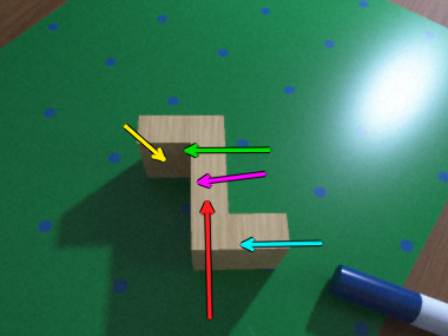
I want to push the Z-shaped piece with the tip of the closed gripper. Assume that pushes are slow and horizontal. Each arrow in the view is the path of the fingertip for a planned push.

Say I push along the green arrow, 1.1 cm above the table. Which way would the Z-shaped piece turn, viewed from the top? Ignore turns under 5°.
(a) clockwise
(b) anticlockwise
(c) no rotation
b
